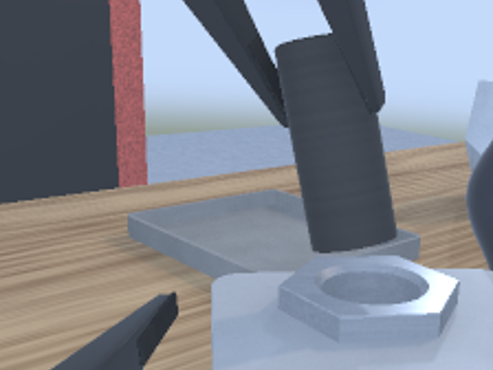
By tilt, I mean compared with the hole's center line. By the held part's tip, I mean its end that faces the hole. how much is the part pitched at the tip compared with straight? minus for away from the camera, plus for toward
+8°
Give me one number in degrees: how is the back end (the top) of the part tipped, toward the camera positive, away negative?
-8°
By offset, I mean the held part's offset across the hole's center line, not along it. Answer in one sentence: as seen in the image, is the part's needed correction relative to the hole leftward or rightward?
Its needed correction is rightward.
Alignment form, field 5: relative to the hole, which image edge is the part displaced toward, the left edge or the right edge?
Left edge
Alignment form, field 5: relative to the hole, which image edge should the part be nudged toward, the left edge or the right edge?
Right edge
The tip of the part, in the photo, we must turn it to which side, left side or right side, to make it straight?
left
